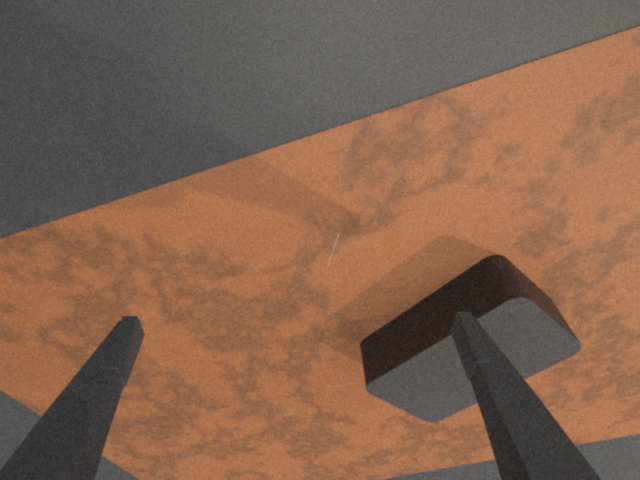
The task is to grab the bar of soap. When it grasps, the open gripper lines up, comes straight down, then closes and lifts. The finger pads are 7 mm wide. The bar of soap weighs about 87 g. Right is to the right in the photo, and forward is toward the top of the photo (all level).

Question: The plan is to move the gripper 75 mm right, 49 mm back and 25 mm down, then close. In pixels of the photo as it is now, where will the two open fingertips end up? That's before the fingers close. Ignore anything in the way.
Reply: [350, 346] and [572, 342]

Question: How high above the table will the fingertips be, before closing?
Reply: 10 mm

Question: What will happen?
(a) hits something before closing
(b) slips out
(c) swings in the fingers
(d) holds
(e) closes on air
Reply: d

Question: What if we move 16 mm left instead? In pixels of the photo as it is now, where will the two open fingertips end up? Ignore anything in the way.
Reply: [93, 326] and [407, 322]

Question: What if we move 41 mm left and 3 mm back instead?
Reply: [22, 335] and [335, 330]
